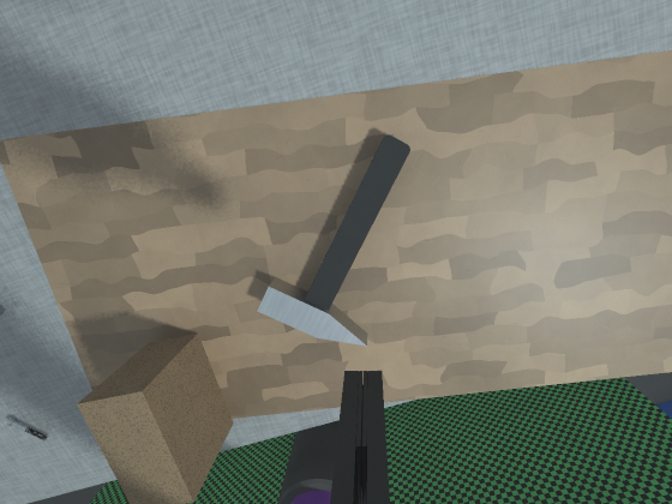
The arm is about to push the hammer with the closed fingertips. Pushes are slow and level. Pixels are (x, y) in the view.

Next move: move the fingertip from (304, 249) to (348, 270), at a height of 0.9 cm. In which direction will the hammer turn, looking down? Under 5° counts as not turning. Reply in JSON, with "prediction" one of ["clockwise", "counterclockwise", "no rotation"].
{"prediction": "clockwise"}
